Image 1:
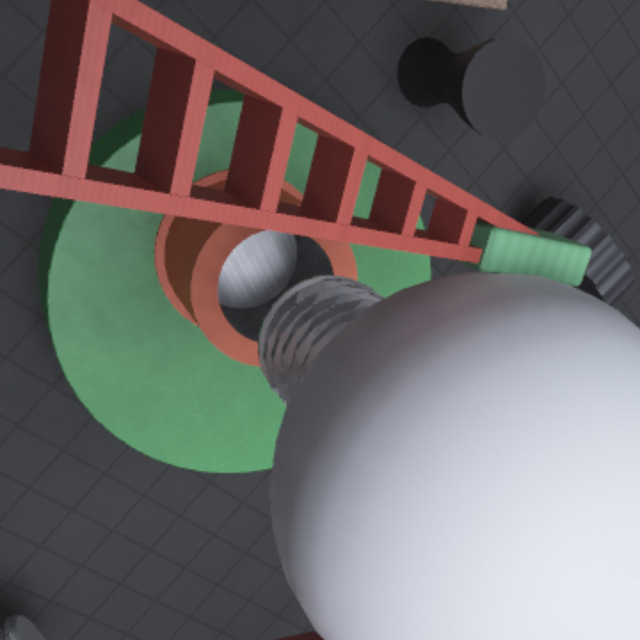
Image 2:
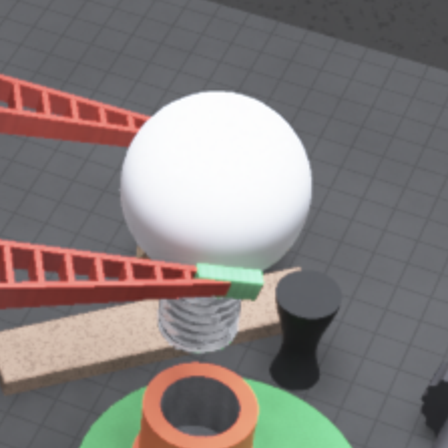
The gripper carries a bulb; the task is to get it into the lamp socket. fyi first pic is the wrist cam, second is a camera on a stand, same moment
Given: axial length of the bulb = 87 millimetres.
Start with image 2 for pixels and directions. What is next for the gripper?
Shift the bulb 0.43 cm right. Then push it straight in.
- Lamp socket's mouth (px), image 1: [278, 287]
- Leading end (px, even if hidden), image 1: [322, 339]
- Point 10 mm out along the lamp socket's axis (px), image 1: [292, 301]
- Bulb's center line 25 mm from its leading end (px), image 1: [380, 390]
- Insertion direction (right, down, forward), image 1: [-0.48, -0.39, 0.78]
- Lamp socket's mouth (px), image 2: [200, 406]
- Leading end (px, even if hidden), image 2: [197, 326]
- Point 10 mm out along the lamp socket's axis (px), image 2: [203, 386]
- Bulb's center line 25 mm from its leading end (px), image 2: [204, 270]
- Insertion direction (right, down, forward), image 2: [-0.02, 0.67, 0.74]
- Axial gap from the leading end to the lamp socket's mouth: 3.80 cm
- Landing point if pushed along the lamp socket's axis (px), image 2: [187, 404]
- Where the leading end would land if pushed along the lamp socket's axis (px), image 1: [261, 280]

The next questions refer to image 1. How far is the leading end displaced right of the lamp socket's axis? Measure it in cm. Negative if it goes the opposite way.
-0.35

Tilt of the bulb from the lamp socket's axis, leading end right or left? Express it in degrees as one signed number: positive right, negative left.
-1
